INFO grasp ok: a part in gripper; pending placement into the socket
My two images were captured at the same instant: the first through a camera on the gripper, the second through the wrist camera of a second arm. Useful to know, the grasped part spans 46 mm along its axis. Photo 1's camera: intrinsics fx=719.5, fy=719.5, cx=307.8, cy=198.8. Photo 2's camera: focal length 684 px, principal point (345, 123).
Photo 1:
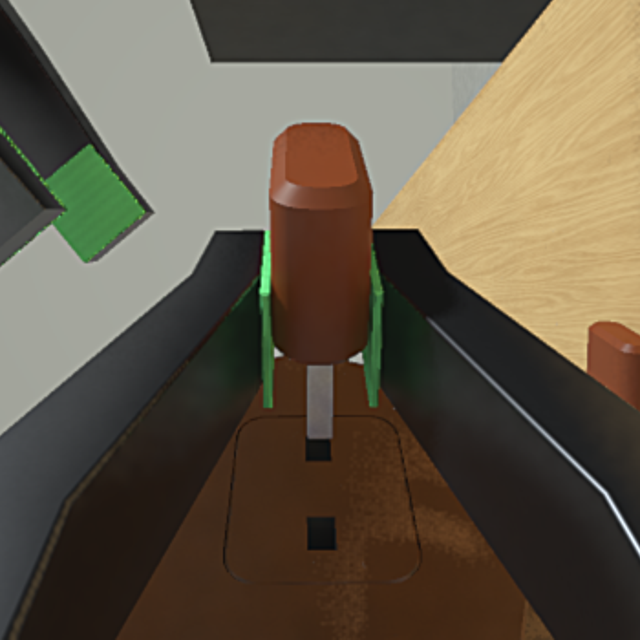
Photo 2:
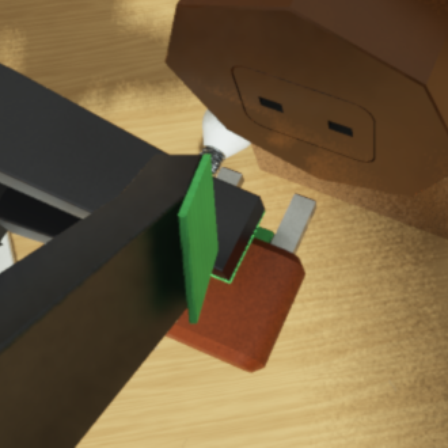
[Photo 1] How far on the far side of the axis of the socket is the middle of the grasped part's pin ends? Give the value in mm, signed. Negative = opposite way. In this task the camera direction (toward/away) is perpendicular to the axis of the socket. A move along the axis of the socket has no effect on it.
0.0
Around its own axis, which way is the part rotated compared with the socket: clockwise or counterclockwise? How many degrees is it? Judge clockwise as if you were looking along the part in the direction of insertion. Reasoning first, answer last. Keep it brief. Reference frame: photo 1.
Across its leading end, its midline runs from (306, 388) to (328, 387)
Matched to the socket, that would run from (306, 388) to (328, 387)
So it's rolled about 0°
Answer: 0°
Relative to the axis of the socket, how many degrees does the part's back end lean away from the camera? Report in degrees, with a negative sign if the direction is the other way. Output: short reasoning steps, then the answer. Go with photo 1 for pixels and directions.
If it were straight, the part would be seen about 53° from end-on
It's seen about 54° from end-on
Its back end leans 54 - 53 = 1° farther from the camera, so its leading end points closer to the camera
Answer: 1
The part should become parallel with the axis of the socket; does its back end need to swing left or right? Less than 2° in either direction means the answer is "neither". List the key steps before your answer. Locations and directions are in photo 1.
Leading end at (317, 387)
30 mm back along its center line: (318, 239)
If it were straight, that would be at (318, 239)
The difference has a component of 0.2 px left
At about 5.96 px/mm, that's 0.2 / 5.96 = 0.0 mm
Its back end leans asin(0.0 / 30) = 0° that way
Answer: neither
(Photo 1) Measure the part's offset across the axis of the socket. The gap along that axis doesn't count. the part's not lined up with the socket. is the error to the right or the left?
to the left
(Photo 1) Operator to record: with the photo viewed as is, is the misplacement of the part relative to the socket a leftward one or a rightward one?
Leftward
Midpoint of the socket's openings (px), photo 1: (319, 487)
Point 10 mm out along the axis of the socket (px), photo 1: (320, 446)
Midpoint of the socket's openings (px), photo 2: (305, 116)
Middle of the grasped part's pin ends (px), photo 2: (269, 185)
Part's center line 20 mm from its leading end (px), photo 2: (237, 251)
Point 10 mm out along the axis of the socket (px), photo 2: (290, 145)
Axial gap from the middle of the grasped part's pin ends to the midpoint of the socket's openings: 23.5 mm
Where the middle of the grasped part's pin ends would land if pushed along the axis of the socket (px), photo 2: (305, 115)
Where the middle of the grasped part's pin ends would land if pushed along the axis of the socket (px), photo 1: (316, 487)
